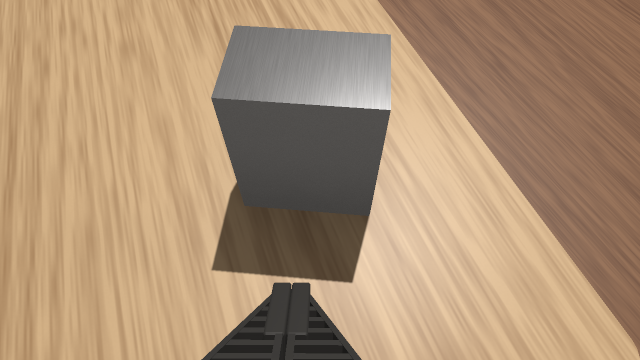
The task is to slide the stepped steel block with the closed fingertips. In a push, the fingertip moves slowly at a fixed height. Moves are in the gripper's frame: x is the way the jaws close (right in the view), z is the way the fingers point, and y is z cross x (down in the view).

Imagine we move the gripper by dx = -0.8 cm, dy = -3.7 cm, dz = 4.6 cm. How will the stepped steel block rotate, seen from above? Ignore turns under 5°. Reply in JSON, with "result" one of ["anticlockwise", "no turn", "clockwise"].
{"result": "clockwise"}

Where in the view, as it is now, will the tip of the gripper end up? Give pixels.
(278, 166)

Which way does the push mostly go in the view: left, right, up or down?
up

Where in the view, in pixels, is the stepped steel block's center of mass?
(312, 116)

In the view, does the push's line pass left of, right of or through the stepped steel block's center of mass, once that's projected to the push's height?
Left of it
